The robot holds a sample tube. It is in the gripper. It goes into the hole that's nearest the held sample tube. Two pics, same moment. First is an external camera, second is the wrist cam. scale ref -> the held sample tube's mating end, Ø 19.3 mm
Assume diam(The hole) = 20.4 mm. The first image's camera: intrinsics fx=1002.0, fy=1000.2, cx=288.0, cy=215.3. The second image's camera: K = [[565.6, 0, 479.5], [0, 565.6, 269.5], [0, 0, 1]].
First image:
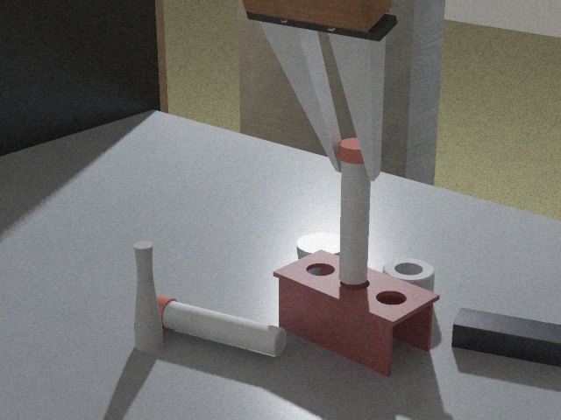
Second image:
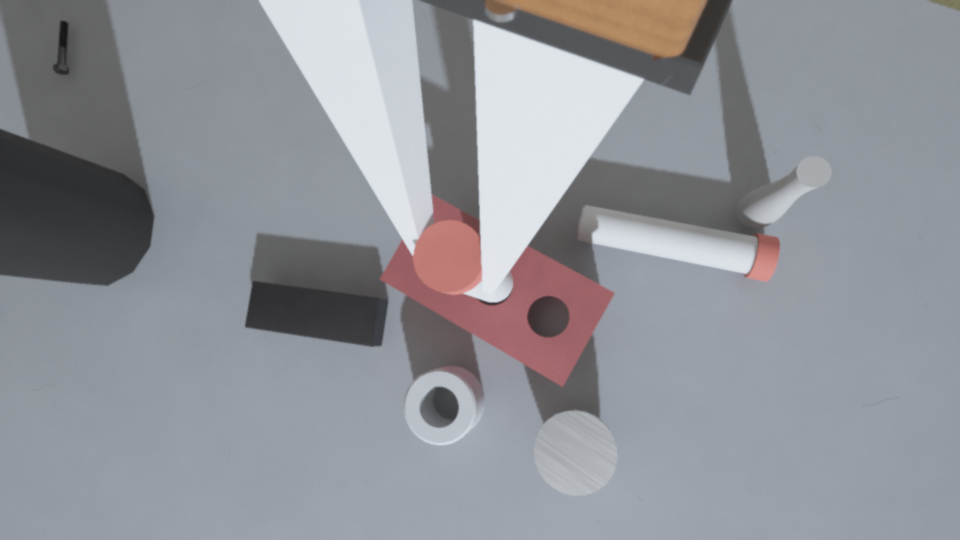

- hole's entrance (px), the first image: (354, 283)
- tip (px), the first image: (353, 279)
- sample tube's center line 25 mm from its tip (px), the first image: (354, 246)
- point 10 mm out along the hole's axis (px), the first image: (355, 270)
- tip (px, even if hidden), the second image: (493, 282)
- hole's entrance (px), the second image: (492, 284)
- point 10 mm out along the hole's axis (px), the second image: (489, 283)
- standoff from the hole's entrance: 3.2 mm
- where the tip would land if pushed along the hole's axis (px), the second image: (494, 283)
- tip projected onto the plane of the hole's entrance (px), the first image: (352, 283)

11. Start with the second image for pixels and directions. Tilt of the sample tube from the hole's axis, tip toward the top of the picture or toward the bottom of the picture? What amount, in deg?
0°

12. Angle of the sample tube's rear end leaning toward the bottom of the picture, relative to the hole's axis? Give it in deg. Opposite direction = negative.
0

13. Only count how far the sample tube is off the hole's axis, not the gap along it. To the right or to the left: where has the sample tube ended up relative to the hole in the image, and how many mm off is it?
To the right, 1.2 mm
